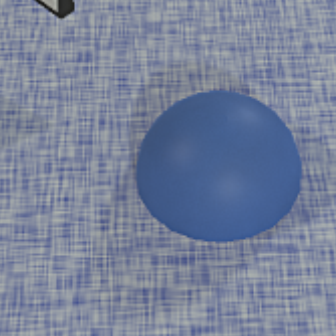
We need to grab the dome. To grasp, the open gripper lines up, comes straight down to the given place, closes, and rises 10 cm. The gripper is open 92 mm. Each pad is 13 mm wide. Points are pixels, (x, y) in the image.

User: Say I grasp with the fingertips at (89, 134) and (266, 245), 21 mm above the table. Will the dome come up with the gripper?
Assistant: No
